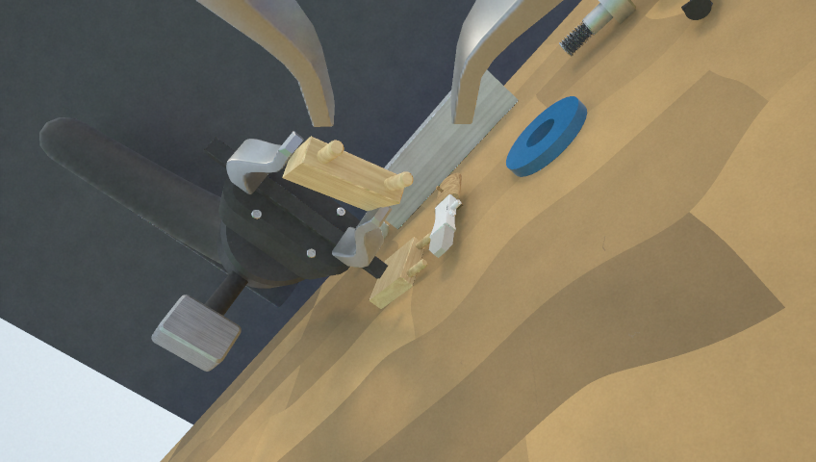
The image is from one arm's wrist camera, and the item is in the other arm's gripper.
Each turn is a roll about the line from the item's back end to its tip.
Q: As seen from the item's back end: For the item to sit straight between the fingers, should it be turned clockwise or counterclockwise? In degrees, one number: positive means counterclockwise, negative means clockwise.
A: +18
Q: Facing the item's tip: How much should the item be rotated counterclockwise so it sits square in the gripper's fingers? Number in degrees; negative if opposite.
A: -18
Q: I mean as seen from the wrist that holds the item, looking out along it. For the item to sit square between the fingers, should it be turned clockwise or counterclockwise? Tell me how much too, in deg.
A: Counterclockwise, 18 degrees
